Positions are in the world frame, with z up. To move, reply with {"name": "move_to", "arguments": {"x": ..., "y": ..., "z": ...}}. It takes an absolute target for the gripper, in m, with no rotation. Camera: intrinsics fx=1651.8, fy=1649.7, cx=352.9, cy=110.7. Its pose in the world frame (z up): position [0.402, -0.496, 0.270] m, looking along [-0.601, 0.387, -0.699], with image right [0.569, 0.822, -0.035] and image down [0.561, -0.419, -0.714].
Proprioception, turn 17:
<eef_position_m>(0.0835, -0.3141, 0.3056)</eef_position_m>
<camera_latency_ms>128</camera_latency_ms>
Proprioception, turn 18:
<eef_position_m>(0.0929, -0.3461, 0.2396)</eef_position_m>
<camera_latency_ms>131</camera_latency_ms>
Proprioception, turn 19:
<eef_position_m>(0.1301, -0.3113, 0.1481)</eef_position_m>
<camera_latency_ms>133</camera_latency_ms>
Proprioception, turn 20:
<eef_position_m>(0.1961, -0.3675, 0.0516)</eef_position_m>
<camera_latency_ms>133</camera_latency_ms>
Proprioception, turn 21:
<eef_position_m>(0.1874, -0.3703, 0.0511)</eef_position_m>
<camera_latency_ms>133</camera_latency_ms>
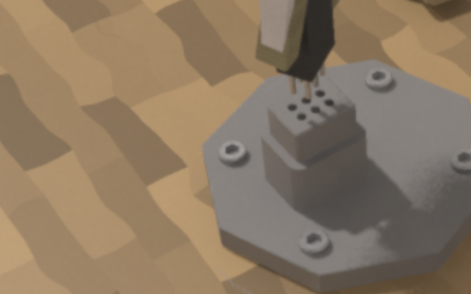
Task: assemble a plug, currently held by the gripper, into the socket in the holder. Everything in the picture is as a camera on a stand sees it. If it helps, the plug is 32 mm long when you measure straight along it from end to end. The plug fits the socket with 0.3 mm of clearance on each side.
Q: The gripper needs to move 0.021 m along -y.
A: {"name": "move_to", "arguments": {"x": 0.1874, "y": -0.3913, "z": 0.0511}}
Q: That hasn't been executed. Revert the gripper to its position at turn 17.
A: {"name": "move_to", "arguments": {"x": 0.0835, "y": -0.3141, "z": 0.3056}}
